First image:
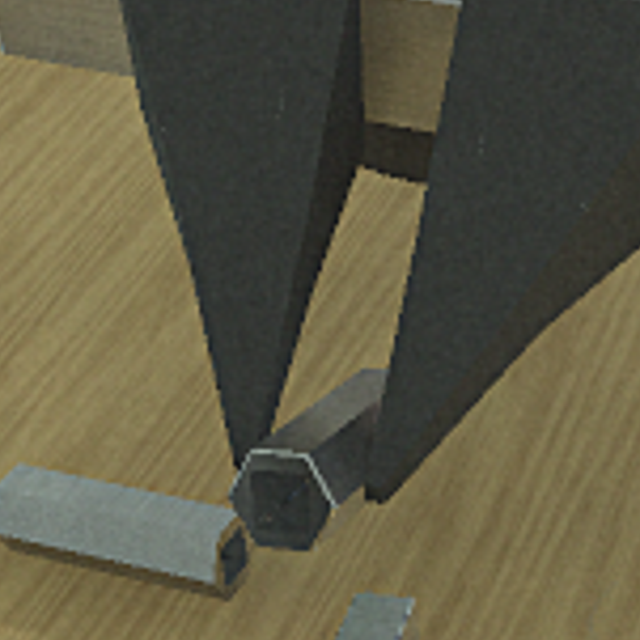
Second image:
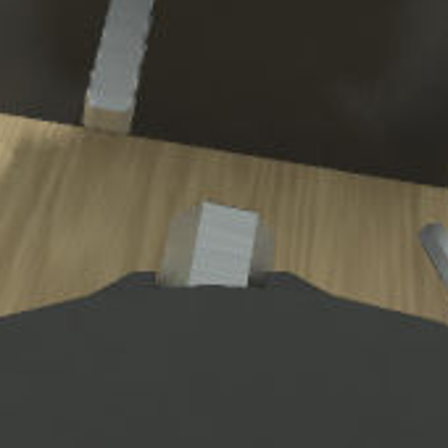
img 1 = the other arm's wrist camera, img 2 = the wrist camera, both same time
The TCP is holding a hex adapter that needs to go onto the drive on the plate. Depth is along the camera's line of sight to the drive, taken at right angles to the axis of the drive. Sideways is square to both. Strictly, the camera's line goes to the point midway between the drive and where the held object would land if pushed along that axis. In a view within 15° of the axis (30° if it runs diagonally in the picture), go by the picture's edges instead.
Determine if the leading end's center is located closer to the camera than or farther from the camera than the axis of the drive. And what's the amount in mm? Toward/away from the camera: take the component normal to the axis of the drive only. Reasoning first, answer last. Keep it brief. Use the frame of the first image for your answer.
The first image: leading end at (280, 502), drive at (391, 611)
The second image: leading end at (224, 225), drive at (106, 119)
Let g be the gap along the axis, d the offset away from the first image's camera, and s the offset to the right in the first image
s ≈ -15.1 mm
In the first image it looks 6.1 mm out along the axis: 0.67 g - 0.74 d - 0.04 s = 6.1
In the second image it looks 9.4 mm out along the axis: 0.67 g + 0.65 d + 0.36 s = 9.4
Solving: g = 15.6 mm, d = 6.7 mm
So: Farther, 6.7 mm
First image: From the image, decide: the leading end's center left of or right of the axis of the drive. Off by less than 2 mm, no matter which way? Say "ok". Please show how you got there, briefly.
Leading end at (280, 502), drive at (391, 611)
Gap along the axis ≈ 15.7 mm
Pushed straight on, it lands at (235, 591)
Its miss has a component of 149.7 px left
Scale that way ≈ 9.92 px/mm
Offset = 149.7 / 9.92 = 15.1 mm
So: Left
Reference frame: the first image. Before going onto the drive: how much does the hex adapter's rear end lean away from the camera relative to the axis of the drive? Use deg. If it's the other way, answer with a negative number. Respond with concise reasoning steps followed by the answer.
Leading end at (280, 502)
30 mm back along its center line: (371, 428)
If it were straight, that would be at (355, 354)
The difference has a component of 52.1 px farther from the camera
At about 6.88 px/mm, that's 52.1 / 6.88 = 7.6 mm
Its rear end leans asin(7.6 / 30) = 15° that way, so its leading end points closer to the camera
So: +15
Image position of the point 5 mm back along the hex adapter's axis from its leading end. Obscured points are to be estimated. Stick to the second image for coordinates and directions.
(217, 264)
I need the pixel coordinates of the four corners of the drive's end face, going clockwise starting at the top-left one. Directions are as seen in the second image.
(88, 101), (128, 107), (123, 137), (85, 130)
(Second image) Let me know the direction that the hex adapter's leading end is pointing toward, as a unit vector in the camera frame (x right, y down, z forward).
[0.16, -0.79, 0.59]
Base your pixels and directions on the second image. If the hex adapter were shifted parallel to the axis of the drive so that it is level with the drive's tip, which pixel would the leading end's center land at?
(231, 138)
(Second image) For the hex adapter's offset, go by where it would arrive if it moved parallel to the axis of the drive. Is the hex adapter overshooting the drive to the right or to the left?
right
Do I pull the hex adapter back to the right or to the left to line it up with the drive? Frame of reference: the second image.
left
